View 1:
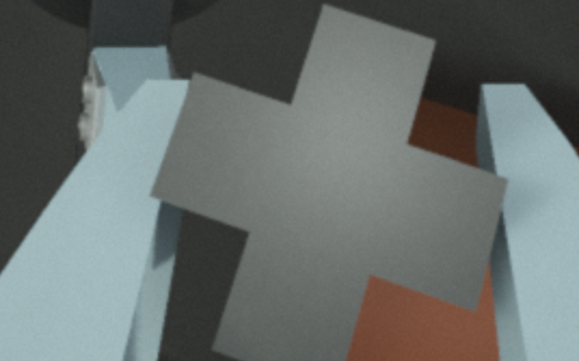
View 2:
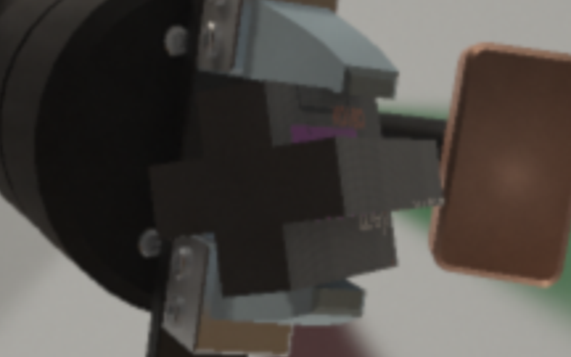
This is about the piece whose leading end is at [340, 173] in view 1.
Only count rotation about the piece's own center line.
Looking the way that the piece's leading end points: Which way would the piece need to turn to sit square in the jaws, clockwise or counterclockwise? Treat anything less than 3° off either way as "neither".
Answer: Counterclockwise
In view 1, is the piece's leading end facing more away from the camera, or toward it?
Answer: Away
